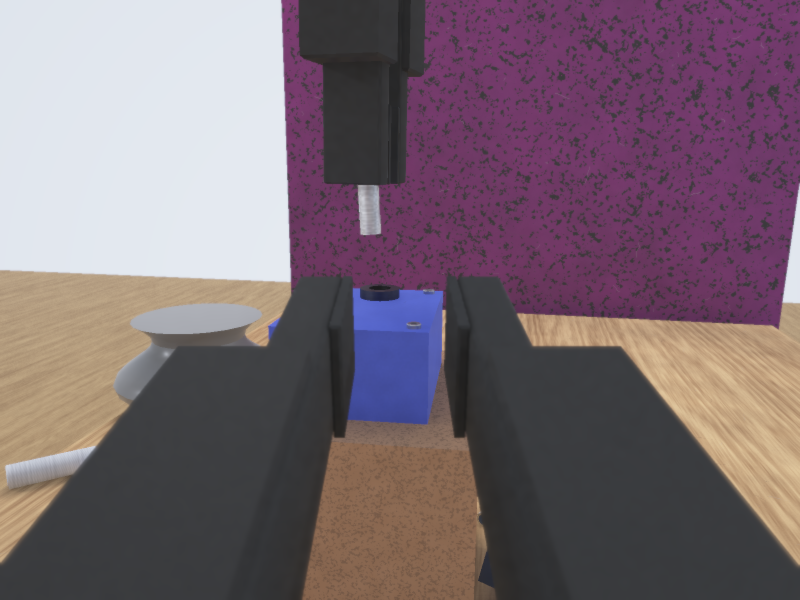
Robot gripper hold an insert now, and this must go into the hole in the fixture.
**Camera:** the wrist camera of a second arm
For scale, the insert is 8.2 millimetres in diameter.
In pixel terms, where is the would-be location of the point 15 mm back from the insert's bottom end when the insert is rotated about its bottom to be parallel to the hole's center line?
(370, 195)
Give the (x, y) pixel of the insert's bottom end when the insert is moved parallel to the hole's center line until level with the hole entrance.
(371, 287)
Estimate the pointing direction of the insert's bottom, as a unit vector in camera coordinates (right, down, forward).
[0.05, 0.98, 0.21]
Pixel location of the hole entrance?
(379, 287)
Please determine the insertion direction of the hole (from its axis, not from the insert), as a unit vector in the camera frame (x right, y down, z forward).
[-0.01, 0.98, 0.22]
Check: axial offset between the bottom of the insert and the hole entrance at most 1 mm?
no
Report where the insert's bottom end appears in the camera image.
(370, 233)
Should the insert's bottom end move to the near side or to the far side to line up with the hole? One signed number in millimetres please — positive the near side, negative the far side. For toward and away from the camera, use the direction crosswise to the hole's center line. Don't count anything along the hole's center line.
1
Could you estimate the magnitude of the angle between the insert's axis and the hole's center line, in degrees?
3°
